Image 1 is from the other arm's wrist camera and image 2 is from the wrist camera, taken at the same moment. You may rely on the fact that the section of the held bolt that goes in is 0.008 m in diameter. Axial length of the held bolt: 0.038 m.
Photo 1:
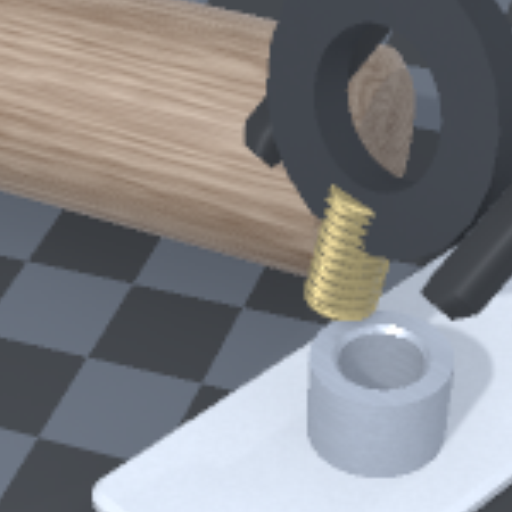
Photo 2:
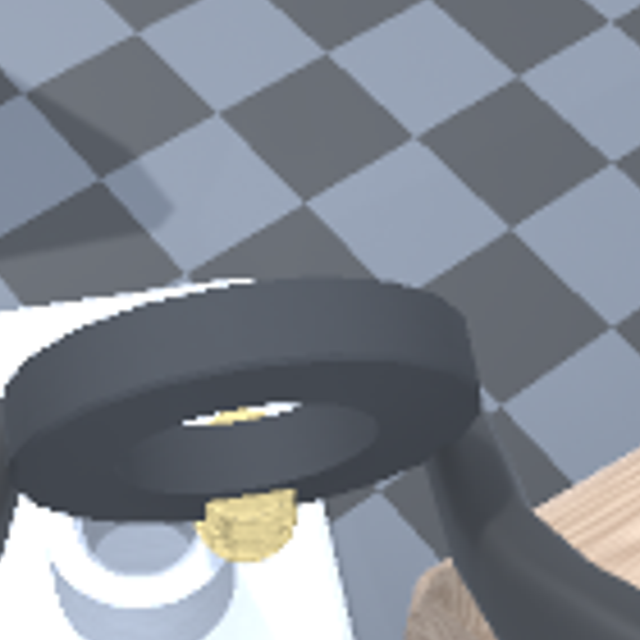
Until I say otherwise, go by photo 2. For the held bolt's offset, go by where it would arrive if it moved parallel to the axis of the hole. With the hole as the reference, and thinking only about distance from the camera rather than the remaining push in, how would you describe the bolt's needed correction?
Further from the camera
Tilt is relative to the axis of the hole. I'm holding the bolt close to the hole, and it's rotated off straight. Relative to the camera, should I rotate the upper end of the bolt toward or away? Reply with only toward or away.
away
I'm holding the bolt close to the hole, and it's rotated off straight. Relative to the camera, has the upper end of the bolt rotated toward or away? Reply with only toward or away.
toward
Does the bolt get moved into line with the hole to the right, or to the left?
left
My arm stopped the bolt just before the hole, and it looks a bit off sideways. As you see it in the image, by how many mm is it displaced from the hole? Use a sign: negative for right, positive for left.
-8 mm
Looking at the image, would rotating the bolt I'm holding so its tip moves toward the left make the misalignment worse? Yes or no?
No
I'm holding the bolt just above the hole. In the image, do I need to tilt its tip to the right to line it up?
No
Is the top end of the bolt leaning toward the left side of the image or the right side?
Left side
